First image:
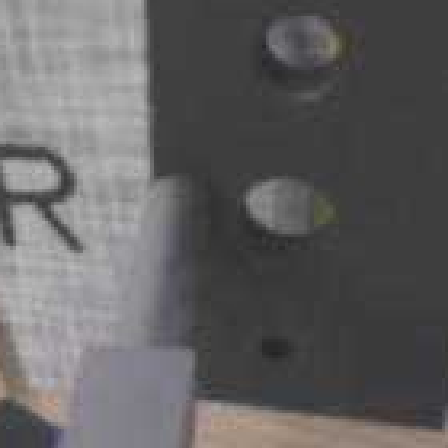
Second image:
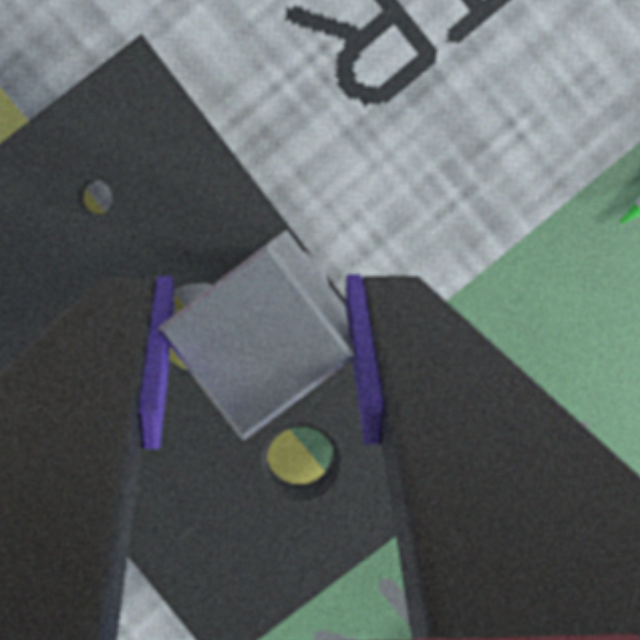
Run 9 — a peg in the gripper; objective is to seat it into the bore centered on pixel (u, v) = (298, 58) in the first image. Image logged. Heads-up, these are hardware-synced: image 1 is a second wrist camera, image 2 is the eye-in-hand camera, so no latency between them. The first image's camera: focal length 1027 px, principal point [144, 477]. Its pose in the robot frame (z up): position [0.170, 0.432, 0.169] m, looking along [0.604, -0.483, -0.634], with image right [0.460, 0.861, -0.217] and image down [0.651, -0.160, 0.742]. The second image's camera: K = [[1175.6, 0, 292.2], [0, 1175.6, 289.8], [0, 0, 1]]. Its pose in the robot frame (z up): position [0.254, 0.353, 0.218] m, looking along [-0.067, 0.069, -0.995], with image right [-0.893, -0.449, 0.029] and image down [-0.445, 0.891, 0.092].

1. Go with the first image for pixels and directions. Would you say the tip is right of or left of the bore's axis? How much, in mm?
Left, 10.8 mm
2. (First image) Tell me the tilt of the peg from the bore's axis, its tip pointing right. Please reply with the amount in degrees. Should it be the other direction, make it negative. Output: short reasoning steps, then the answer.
Tip at [178, 202]
50 mm back along its center line: [131, 443]
If it were straight, that would be at [101, 427]
The difference has a component of 33.1 px right
At about 7.84 px/mm, that's 33.1 / 7.84 = 4.2 mm
Its rear end leans asin(4.2 / 50) = 5° that way, so its tip points left
Answer: -5
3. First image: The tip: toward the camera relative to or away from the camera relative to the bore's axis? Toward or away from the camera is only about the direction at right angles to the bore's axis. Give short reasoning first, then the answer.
The first image: tip at [178, 202], bore at [298, 58]
The second image: tip at [294, 282], bore at [301, 462]
Let g be the gap along the axis, d the offset away from the first image's camera, and s the offset to the right in the first image
s ≈ -10.8 mm
In the first image it looks 24.2 mm out along the axis: 0.46 g + 0.89 d + 0.07 s = 24.2
In the second image it looks -27.9 mm out along the axis: 0.24 g - 0.94 d + 0.25 s = -27.9
Solving: g = 1.6 mm, d = 27.2 mm
Answer: Away
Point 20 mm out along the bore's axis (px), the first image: [279, 135]
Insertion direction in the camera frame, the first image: [0.22, -0.74, 0.63]
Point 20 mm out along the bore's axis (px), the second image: [306, 494]
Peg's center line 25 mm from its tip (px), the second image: [284, 299]
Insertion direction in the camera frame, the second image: [-0.03, -0.09, 1.00]
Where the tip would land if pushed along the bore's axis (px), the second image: [294, 281]
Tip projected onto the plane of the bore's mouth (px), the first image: [180, 196]
